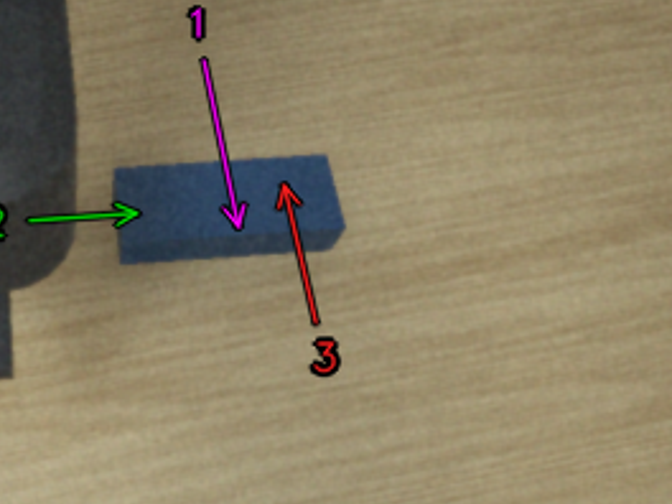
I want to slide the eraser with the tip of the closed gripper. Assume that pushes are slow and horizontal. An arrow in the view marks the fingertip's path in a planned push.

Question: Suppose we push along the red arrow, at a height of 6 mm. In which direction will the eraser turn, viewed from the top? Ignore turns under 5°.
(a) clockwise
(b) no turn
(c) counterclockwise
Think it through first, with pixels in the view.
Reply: The push goes from (315, 322) to (284, 185).
In the view, it goes mostly up.
The center of mass is at (223, 209).
The push's line passes right of the center of mass.
Pushing up, right of the center of mass, turns it counterclockwise.
Answer: c
